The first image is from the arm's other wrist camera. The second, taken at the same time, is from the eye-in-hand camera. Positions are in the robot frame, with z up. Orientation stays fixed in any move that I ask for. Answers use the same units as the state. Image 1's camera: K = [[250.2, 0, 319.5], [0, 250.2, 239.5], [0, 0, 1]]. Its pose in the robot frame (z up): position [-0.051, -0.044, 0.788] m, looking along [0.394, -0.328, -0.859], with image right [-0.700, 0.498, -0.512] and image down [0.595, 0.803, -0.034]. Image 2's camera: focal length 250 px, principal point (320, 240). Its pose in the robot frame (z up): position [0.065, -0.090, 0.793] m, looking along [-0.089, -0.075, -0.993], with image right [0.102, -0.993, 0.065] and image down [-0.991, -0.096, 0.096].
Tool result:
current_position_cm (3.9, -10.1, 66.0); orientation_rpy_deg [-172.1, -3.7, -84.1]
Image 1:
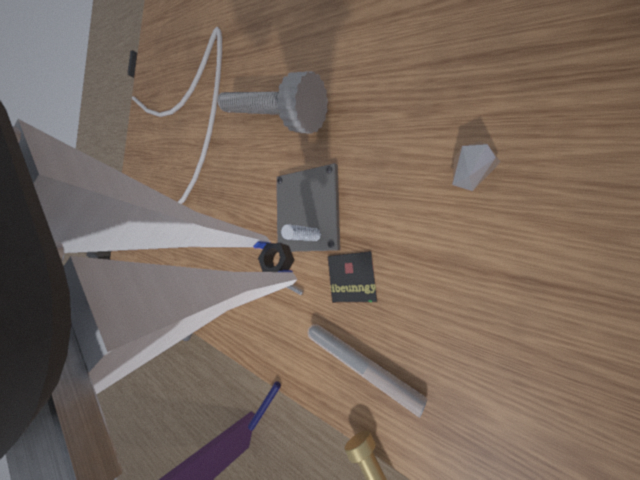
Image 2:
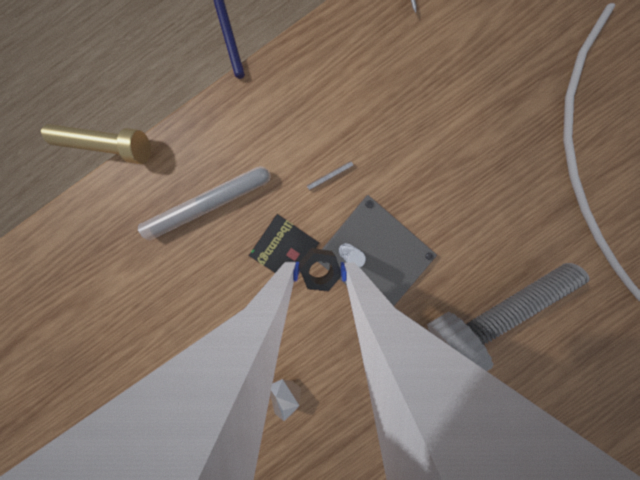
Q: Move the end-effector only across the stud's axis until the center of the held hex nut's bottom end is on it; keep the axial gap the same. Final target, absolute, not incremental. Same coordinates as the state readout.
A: (4.0, -12.8, 66.0)
